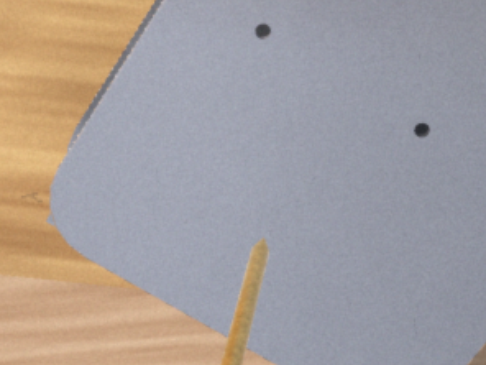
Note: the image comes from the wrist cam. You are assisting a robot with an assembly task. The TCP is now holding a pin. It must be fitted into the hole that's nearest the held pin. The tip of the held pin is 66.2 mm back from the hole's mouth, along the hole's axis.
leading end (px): (263, 238)
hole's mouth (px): (263, 31)
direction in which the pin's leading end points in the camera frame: [0.13, -0.41, 0.90]
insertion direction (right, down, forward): [0.03, -0.38, 0.93]

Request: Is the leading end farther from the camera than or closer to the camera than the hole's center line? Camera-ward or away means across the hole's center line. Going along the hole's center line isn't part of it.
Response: farther

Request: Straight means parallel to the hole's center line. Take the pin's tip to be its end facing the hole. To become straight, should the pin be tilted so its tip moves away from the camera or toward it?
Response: It should be tilted so its tip moves away from the camera.

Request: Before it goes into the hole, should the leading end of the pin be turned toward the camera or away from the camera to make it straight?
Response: away

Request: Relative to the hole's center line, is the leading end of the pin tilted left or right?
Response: right

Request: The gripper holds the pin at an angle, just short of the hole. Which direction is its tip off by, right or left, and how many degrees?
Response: Right, 6.0 degrees
